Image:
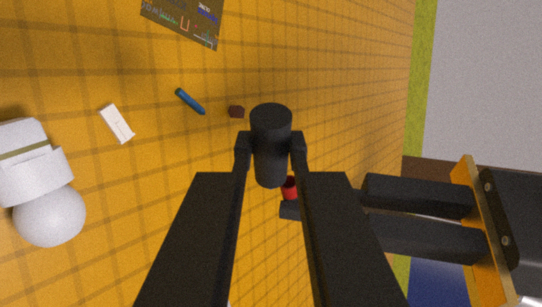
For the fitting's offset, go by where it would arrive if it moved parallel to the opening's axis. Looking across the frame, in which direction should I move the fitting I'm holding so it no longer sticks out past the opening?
To the right.

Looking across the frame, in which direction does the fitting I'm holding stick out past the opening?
To the left.

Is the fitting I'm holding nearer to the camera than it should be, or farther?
It's nearer than it should be.

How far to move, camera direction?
4 mm away from the camera.

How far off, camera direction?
4 mm too close to the camera.

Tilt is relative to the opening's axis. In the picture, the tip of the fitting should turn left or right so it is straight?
right
